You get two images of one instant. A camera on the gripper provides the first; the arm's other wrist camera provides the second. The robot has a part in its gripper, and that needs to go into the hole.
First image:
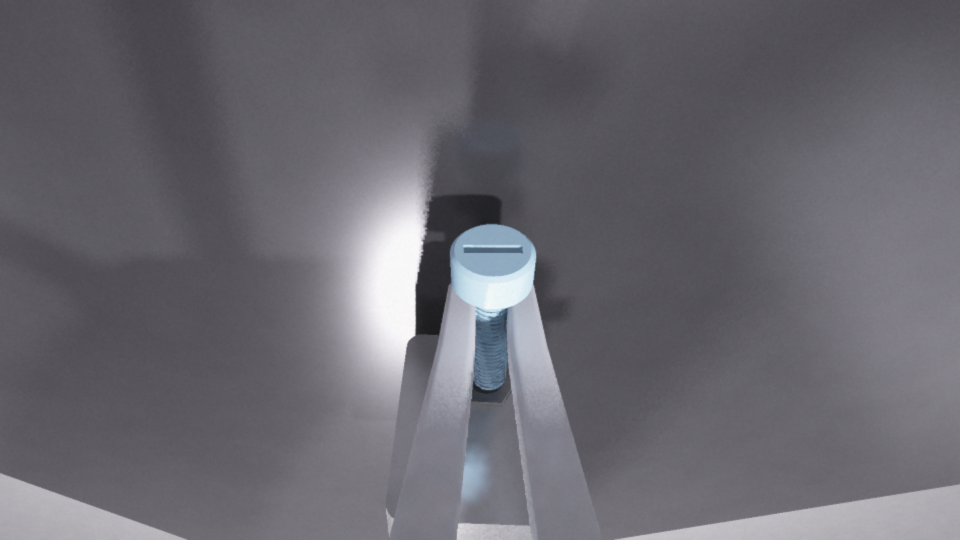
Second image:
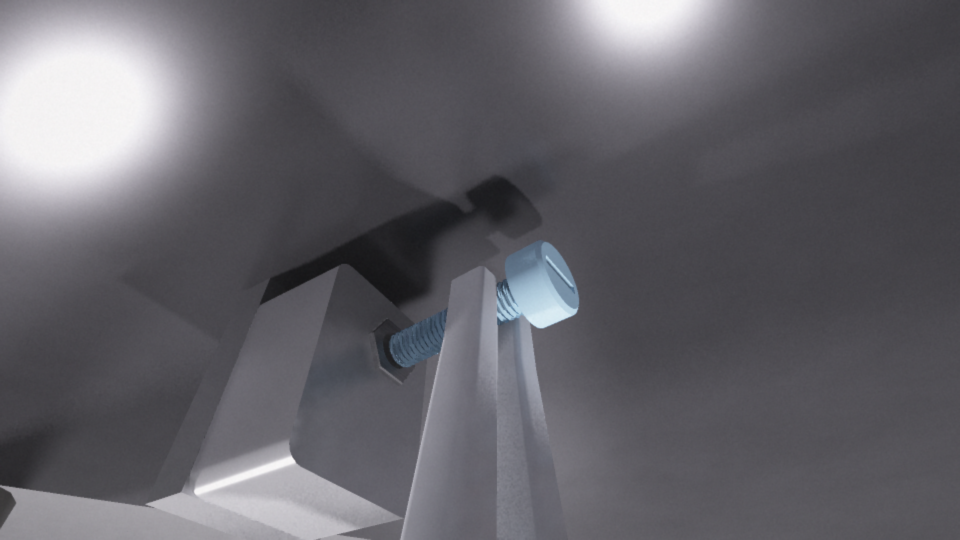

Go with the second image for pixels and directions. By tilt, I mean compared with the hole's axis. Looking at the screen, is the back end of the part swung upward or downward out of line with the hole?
upward

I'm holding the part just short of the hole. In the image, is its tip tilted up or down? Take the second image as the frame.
Down

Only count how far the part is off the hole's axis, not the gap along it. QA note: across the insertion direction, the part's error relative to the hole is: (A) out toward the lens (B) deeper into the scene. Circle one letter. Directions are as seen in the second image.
B

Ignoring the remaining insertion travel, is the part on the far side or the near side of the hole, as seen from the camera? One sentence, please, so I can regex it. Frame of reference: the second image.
It is on the far side.

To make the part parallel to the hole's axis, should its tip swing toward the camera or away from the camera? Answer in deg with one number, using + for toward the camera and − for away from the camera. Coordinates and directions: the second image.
4

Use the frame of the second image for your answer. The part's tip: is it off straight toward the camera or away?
Away, by 4°.

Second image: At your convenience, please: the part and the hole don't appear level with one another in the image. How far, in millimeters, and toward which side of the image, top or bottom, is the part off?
Toward the bottom, 0.8 mm

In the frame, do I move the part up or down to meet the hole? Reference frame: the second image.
up
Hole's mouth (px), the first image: (485, 378)
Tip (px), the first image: (488, 376)
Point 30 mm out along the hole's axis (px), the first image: (495, 323)
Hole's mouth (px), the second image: (395, 350)
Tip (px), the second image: (401, 350)
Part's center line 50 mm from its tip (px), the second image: (530, 289)
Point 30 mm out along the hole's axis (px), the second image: (473, 319)
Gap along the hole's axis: 1.6 mm
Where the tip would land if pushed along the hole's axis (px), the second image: (397, 352)
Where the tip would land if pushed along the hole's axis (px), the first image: (488, 378)

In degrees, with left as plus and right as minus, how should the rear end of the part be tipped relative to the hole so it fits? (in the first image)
-5°
